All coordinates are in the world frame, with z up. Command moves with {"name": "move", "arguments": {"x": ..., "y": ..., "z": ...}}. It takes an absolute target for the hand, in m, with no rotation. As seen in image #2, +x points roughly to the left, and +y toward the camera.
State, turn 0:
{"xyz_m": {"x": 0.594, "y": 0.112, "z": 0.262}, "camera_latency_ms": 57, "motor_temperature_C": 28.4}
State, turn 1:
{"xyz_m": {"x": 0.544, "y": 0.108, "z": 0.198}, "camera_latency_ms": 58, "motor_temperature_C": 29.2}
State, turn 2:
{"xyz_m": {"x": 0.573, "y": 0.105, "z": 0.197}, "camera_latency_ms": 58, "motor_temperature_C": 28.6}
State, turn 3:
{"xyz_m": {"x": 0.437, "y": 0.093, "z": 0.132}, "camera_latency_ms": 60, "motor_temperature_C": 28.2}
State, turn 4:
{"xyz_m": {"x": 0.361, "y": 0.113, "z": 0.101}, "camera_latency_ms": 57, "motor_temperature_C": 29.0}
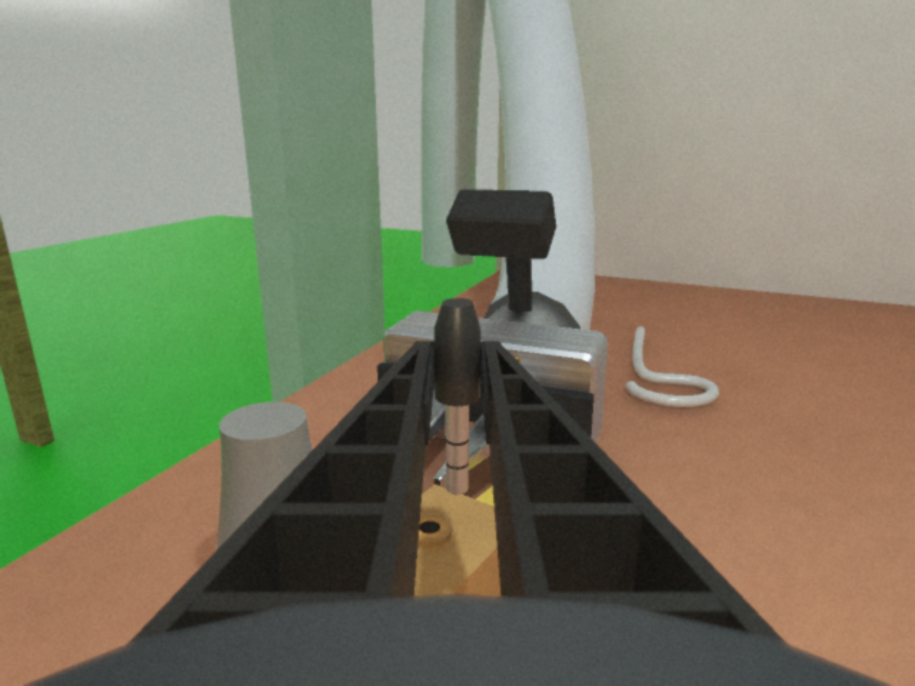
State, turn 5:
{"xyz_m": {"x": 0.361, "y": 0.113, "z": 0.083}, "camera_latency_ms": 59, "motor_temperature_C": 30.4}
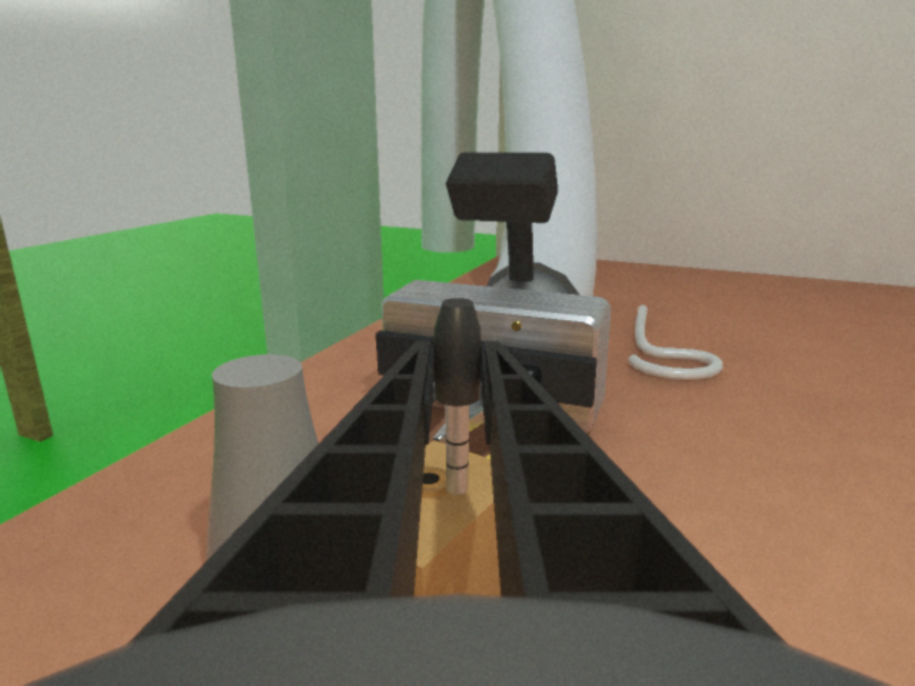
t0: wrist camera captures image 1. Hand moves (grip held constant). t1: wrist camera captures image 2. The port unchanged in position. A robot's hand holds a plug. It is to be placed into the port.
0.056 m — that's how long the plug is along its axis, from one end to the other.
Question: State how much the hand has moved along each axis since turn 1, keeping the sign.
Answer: {"x": -0.183, "y": 0.005, "z": -0.115}
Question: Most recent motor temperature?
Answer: 30.4 C
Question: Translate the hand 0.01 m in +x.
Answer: {"name": "move", "arguments": {"x": 0.371, "y": 0.113, "z": 0.083}}
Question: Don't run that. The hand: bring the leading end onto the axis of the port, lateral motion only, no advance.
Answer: {"name": "move", "arguments": {"x": 0.370, "y": 0.104, "z": 0.083}}
